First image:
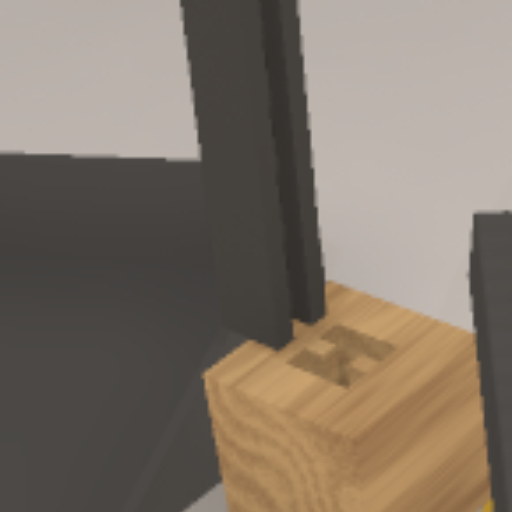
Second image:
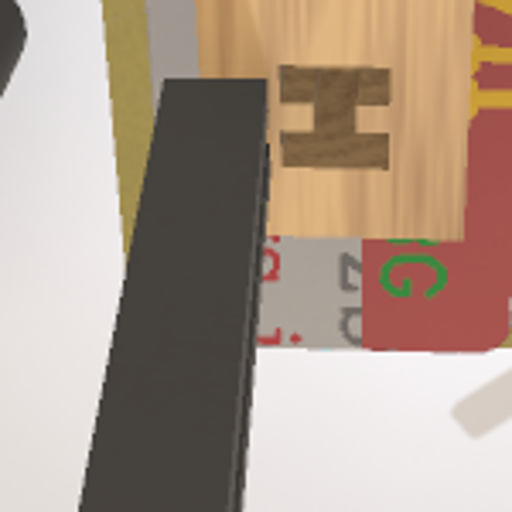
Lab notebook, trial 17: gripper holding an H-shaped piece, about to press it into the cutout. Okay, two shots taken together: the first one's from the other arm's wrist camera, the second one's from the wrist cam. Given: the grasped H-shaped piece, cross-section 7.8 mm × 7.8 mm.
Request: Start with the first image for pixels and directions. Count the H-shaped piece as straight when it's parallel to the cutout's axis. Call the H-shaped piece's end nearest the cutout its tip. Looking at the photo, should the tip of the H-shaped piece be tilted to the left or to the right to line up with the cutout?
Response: To the right.
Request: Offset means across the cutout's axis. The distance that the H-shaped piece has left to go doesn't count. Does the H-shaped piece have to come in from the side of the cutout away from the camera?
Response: Yes
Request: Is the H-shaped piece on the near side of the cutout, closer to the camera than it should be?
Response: No
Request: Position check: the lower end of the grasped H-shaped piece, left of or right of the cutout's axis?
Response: left
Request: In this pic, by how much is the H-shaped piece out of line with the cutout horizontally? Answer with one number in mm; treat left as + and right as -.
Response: +6.4 mm
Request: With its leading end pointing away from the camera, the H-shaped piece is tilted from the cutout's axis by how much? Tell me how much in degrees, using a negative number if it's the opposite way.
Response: 2
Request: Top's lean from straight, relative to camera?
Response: 2° toward the camera.
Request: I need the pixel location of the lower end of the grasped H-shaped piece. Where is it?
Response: (275, 323)
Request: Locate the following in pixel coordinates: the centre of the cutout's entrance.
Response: (342, 355)
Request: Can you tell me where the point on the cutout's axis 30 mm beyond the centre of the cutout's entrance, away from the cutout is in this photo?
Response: (309, 97)
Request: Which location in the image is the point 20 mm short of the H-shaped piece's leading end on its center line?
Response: (257, 162)
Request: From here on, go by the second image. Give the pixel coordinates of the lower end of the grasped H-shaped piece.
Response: (218, 125)
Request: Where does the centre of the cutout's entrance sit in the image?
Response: (334, 118)
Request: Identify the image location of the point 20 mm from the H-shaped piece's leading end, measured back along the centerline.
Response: (200, 257)
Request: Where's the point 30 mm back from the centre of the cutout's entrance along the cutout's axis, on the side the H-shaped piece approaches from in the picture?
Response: (308, 327)
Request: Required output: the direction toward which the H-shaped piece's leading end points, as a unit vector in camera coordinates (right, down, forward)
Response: [0.00, -0.63, 0.78]
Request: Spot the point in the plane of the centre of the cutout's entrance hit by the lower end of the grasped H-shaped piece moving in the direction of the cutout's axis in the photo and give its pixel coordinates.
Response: (219, 119)
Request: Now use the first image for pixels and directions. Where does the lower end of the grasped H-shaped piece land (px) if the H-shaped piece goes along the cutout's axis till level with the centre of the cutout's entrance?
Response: (276, 330)
